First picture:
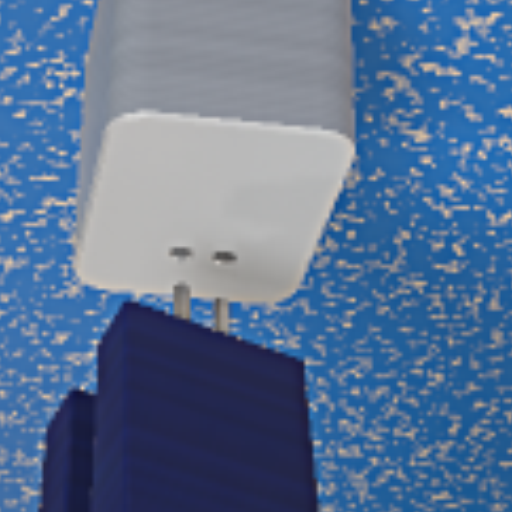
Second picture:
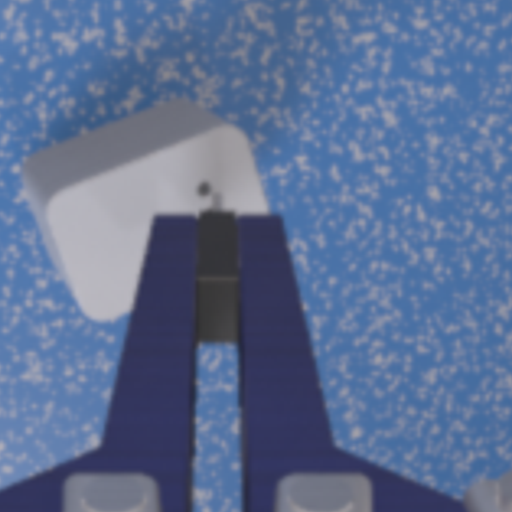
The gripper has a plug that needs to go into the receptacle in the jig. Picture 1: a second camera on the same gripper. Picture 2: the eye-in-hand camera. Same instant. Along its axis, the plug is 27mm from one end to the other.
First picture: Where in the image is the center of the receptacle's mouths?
(202, 256)
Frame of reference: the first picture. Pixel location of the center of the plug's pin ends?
(201, 296)
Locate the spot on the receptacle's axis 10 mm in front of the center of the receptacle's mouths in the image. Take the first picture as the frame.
(200, 368)
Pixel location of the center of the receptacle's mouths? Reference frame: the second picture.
(208, 202)
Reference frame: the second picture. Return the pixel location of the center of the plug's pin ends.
(217, 210)
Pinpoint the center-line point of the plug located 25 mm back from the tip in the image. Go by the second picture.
(217, 303)
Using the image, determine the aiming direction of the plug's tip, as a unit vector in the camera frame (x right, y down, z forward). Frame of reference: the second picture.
[0.00, -0.33, 0.94]
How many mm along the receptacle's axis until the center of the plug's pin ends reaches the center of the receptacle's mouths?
3.7 mm
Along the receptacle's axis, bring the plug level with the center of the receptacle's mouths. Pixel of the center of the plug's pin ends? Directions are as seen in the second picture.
(208, 202)
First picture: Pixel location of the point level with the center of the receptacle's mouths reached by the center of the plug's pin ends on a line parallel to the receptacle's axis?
(202, 256)
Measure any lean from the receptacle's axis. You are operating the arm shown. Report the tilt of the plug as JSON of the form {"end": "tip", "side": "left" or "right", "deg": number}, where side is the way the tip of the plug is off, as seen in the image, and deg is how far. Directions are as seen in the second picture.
{"end": "tip", "side": "right", "deg": 19}
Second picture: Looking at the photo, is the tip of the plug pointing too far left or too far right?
It's pointing too far right.
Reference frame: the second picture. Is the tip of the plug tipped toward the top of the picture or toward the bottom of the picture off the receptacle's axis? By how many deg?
Up, 7 deg
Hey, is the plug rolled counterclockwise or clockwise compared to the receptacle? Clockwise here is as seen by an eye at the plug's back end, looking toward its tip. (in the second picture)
Clockwise
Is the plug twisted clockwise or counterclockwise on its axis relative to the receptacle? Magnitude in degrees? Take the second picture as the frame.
Clockwise, 16 deg
